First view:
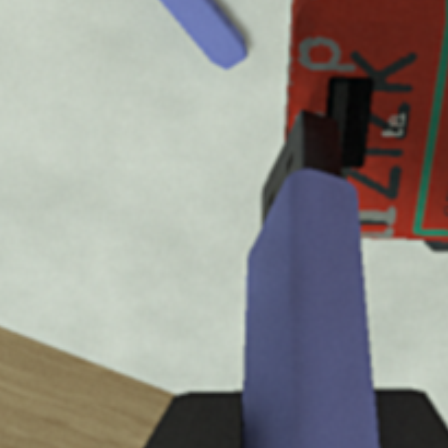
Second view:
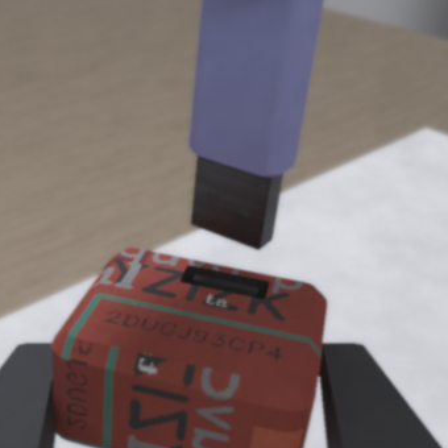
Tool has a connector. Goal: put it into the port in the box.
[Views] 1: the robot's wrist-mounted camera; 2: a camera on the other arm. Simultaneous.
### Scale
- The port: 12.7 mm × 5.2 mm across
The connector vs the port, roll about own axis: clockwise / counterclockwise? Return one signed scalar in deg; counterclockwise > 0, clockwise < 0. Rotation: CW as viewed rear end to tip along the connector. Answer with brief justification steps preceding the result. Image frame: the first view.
Across its tip, its midline runs from (280, 149) to (317, 161)
Matched to the port, that would run from (278, 154) to (319, 155)
So it's rolled about 19° clockwise
So: -19
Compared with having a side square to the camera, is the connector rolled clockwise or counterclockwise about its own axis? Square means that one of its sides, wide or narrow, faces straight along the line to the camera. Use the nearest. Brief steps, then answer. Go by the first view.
Across its tip, its midline runs from (280, 149) to (317, 161)
Square to the camera, that would run from (278, 155) to (319, 154)
So it's rolled about 23° clockwise
So: clockwise
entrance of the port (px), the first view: (346, 123)
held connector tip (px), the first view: (299, 155)
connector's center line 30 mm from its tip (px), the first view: (303, 352)
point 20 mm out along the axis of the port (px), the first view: (356, 238)
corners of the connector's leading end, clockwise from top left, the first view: (300, 106), (339, 119), (297, 200), (260, 189)
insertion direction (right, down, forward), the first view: [0.00, -0.66, 0.75]
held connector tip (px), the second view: (230, 233)
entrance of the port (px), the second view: (225, 281)
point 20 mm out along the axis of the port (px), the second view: (241, 154)
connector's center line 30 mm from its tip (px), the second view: (258, 26)
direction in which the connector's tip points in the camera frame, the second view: [-0.09, 0.86, 0.50]
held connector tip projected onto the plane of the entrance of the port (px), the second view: (227, 262)
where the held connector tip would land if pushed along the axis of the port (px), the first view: (298, 127)
